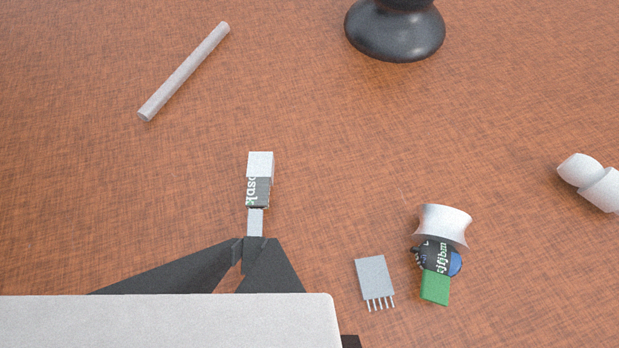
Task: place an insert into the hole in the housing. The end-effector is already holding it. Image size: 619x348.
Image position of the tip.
x=255, y=209
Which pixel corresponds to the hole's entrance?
x=256, y=207
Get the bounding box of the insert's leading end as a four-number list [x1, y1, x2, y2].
[248, 208, 262, 210]
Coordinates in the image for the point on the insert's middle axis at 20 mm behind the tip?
x=254, y=241
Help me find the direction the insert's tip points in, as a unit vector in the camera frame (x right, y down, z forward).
[-0.05, -0.88, 0.48]
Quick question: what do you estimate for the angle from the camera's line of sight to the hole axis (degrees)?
67°
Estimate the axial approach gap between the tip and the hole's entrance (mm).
4 mm
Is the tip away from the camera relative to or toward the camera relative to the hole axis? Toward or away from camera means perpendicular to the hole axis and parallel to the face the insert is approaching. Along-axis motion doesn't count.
toward
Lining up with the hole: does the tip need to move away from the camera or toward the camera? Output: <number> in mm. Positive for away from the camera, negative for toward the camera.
7
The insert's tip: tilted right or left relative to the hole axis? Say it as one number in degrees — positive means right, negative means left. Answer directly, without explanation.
-2
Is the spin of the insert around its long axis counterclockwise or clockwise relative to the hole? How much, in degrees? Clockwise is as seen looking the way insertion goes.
Can't tell exactly from this view: somewhere between 41° clockwise and 11° clockwise. A closer look or another angle would help.
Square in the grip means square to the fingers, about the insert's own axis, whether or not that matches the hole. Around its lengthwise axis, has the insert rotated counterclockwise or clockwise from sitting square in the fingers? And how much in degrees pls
Unclear from this view: probably between 35° clockwise and 4° clockwise. A closer look or another angle would help.
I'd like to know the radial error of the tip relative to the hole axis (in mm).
7 mm
